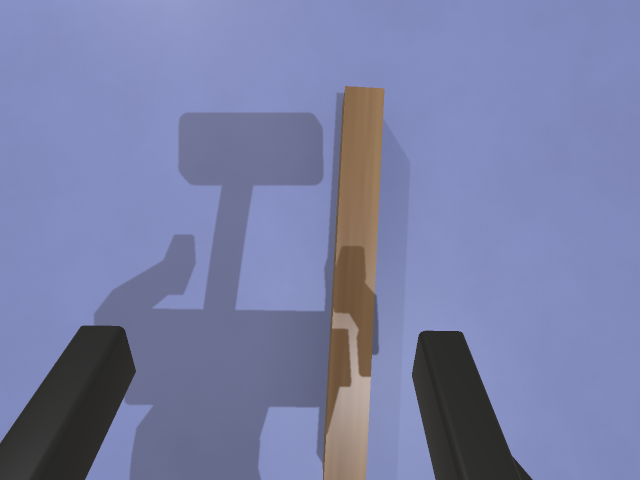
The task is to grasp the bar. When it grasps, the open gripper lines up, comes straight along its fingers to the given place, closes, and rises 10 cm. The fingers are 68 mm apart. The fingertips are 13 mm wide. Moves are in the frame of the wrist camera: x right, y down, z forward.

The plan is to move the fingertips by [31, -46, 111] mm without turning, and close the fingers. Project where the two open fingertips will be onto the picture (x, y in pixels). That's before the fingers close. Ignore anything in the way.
[291, 199] and [429, 202]

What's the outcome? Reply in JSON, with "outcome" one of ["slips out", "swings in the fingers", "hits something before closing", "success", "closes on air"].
{"outcome": "success"}

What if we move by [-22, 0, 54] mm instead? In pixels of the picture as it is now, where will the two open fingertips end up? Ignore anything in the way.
[134, 313] and [323, 316]

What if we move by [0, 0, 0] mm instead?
[131, 349] and [414, 354]

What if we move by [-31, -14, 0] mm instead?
[3, 289] and [287, 294]

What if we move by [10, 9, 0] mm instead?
[172, 388] and [455, 392]

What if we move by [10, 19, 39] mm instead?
[213, 378] and [420, 381]

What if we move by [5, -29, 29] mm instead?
[186, 230] and [409, 234]

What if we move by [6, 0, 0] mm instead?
[156, 350] and [439, 354]
